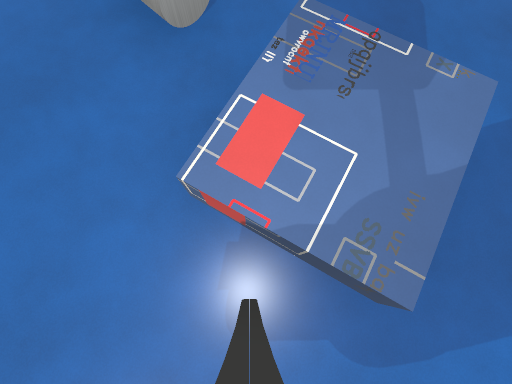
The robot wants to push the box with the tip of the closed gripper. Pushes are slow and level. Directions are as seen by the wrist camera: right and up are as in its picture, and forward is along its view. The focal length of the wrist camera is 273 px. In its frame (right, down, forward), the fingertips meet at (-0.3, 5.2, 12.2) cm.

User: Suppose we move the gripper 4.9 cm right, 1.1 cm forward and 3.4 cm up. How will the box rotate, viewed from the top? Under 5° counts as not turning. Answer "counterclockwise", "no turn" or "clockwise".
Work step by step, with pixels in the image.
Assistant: The push goes from (249, 308) to (350, 229).
In the image, it goes mostly right.
The center of mass is at (337, 141).
The push's line passes below the center of mass.
Pushing right, below the center of mass, turns it counterclockwise.
Answer: counterclockwise

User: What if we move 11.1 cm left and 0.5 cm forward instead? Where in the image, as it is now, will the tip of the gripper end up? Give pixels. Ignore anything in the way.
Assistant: (11, 303)
